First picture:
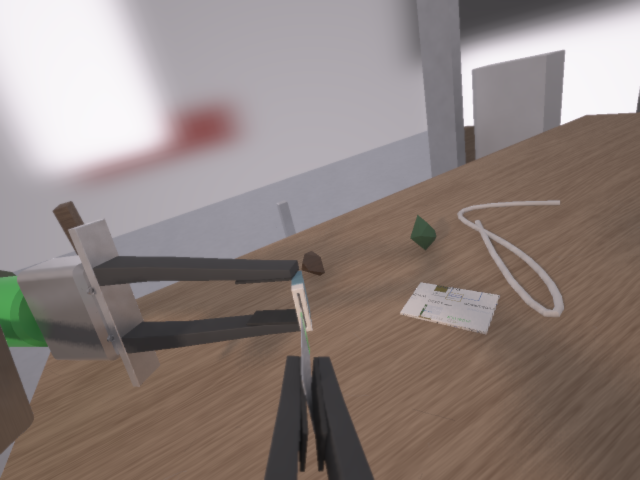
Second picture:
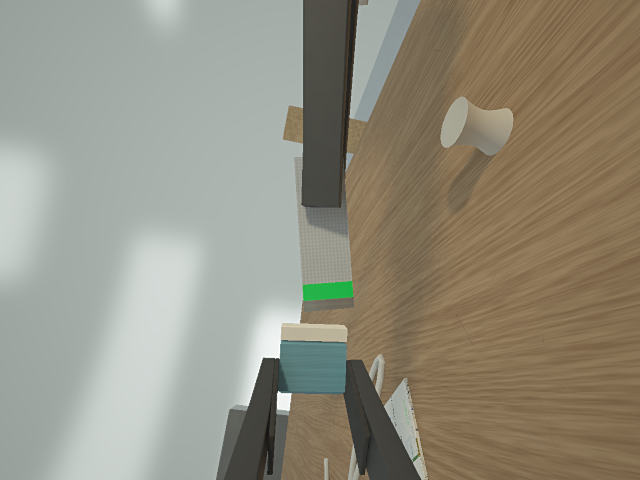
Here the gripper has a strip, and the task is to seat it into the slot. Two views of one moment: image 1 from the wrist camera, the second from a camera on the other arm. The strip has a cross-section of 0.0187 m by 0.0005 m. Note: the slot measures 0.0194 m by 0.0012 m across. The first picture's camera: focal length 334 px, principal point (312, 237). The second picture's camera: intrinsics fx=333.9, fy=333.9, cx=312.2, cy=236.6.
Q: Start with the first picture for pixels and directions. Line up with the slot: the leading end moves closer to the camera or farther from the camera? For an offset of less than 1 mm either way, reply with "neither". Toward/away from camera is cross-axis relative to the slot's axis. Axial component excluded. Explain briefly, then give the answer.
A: The first picture: leading end at (304, 326), slot at (302, 310)
The second picture: leading end at (329, 309), slot at (313, 325)
Let g be the gap along the axis, d the offset away from the first picture's camera, and s the offset to the right in the first picture
s ≈ 0.6 mm
In the first picture it looks 7.5 mm out along the axis: 0.47 g + 0.88 d = 7.5
In the second picture it looks 5.8 mm out along the axis: 0.98 g - 0.01 d + 0.19 s = 5.8
Solving: g = 5.9 mm, d = 5.4 mm
=> Closer
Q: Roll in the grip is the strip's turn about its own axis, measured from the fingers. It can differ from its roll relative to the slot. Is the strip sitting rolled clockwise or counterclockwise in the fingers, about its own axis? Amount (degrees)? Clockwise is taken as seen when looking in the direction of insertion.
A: Counterclockwise, 15°
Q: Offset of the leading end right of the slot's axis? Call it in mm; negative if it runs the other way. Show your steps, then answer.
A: Leading end at (304, 326), slot at (302, 310)
Gap along the axis ≈ 5.8 mm
Pushed straight in, it lands at (304, 320)
Its miss has a component of 1.3 px right
Scale that way ≈ 2.04 px/mm
Offset = 1.3 / 2.04 = 0.6 mm
=> 0.6
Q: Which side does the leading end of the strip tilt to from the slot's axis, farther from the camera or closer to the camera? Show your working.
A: If it were straight, the strip would be seen about 31° from end-on
It's seen about 24° from end-on
Its rear end leans 31 - 24 = 7° closer to the camera, so its leading end points farther from the camera
=> Farther
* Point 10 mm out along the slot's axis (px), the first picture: (303, 321)
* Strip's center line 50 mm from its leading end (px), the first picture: (307, 391)
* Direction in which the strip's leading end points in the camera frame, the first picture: [-0.04, -0.16, 0.99]
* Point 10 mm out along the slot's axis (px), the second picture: (315, 297)
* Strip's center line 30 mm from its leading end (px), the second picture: (323, 229)
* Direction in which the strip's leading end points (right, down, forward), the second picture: [0.07, 1.00, -0.05]
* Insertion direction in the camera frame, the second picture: [-0.05, 1.00, -0.06]
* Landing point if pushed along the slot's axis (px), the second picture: (328, 325)
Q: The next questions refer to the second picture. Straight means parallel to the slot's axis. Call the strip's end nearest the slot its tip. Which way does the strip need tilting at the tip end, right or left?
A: Left
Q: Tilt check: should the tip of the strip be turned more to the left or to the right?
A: left
